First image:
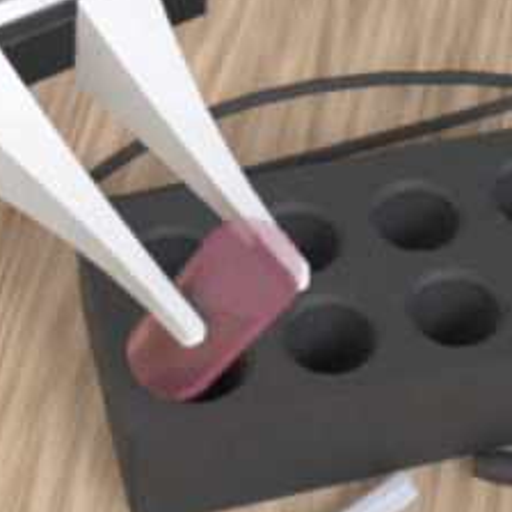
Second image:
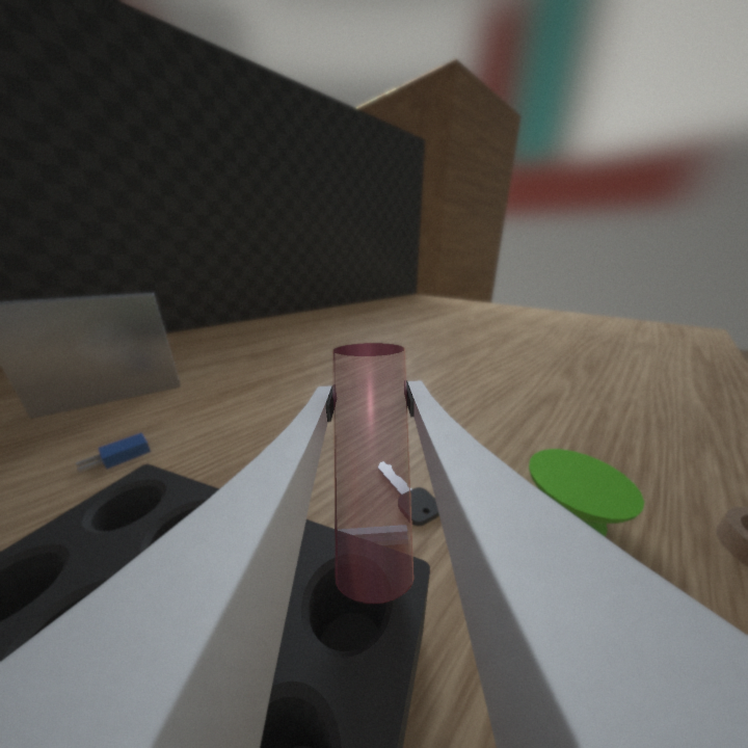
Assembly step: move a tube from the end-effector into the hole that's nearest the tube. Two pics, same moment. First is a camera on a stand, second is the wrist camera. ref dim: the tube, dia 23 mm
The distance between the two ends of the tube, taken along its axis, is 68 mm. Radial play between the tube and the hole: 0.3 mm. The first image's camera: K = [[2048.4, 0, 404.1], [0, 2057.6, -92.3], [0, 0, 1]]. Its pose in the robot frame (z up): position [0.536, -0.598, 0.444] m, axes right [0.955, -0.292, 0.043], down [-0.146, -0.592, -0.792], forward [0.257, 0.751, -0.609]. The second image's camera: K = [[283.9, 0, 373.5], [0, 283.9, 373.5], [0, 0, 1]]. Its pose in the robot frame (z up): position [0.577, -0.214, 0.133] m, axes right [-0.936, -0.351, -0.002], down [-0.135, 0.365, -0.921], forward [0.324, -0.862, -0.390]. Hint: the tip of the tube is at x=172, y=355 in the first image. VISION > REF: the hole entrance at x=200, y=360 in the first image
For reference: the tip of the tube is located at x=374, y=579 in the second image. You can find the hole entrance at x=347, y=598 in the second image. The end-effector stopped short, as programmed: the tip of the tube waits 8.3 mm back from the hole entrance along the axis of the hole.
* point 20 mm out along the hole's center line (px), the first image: x=198, y=306
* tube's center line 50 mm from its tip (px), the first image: x=228, y=292
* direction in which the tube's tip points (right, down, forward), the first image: [-0.35, 0.46, 0.82]
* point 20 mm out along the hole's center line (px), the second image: x=344, y=553
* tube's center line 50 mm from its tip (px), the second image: x=370, y=408
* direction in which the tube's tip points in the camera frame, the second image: [0.03, 0.99, -0.10]
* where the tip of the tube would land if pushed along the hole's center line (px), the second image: x=374, y=596
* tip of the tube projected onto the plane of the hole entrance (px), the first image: x=173, y=376
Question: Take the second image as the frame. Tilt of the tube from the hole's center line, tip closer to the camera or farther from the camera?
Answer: closer
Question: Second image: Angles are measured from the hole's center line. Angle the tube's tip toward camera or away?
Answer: away
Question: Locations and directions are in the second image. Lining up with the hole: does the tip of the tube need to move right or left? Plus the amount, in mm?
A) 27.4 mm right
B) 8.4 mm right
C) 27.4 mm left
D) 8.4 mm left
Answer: D
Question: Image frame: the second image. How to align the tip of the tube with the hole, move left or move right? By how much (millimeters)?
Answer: left, 8.4 mm
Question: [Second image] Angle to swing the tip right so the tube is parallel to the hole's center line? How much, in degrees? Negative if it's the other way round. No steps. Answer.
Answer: 0.7
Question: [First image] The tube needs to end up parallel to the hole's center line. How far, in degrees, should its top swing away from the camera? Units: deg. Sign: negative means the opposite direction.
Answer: 24.4
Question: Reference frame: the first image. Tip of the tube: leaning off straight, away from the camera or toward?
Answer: Away
